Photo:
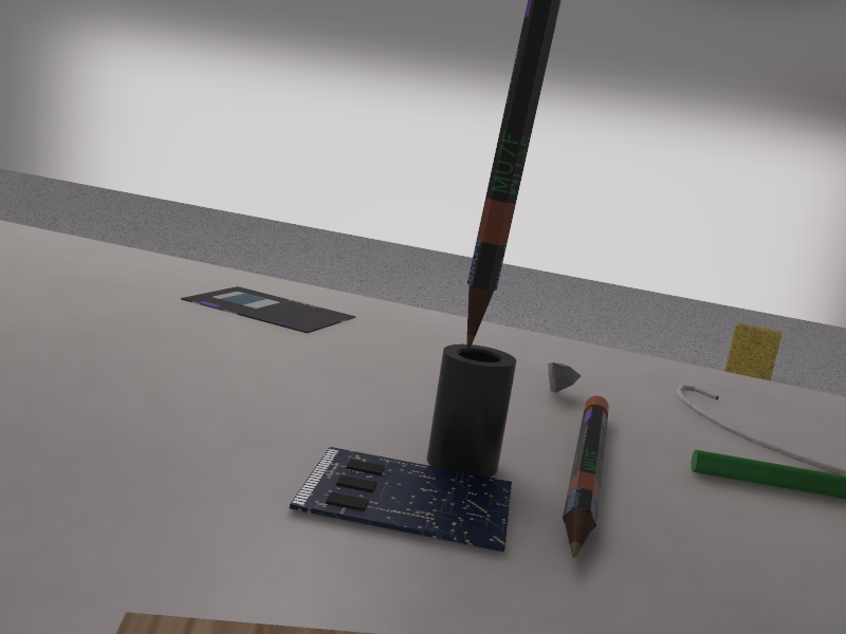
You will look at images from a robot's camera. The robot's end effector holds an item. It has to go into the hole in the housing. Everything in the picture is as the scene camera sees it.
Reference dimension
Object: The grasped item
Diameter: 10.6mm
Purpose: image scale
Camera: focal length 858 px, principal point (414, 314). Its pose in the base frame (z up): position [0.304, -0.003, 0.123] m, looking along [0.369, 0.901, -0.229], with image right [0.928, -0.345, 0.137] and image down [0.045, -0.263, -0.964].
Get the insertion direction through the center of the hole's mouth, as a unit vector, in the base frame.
[0.00, 0.00, -1.00]

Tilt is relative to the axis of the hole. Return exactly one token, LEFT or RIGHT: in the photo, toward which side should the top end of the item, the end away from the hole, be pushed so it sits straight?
LEFT

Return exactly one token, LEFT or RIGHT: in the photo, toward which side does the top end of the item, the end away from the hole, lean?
RIGHT

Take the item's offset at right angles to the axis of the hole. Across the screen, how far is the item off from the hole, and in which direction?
4 mm to the left

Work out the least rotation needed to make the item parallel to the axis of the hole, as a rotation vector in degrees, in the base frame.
[0, -3, 0]

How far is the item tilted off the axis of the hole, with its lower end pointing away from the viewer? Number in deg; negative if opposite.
-1.3
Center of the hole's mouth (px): (479, 355)
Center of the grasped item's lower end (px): (468, 349)
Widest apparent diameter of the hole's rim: 42 px
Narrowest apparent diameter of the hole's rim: 11 px
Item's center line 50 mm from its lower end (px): (498, 211)
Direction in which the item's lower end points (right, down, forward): [-0.19, 0.96, 0.21]
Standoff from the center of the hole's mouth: 1 mm
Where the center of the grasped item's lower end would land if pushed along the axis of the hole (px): (467, 353)
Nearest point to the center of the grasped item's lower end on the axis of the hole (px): (480, 351)
